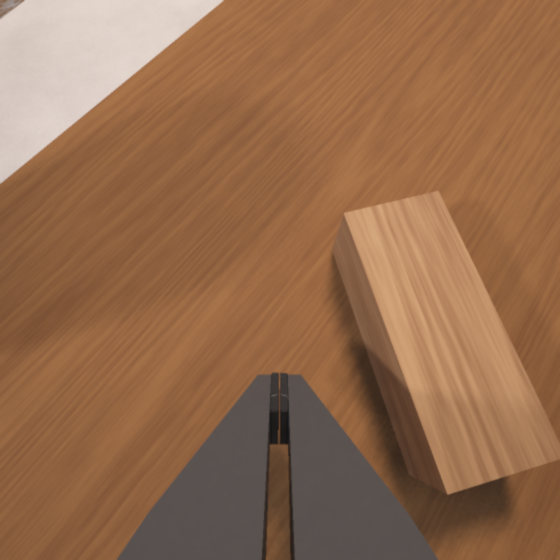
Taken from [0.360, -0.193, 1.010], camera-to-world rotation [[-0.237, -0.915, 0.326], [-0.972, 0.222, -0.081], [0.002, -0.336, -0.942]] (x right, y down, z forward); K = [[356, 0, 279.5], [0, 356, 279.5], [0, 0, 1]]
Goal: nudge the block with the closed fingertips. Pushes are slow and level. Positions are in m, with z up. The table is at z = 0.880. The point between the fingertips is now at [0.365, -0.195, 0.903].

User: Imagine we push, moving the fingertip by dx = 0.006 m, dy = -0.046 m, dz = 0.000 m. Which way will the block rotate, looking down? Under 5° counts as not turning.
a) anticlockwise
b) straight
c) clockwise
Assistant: b

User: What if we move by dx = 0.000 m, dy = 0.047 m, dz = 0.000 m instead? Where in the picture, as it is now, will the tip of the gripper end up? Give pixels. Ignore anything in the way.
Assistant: [115, 430]
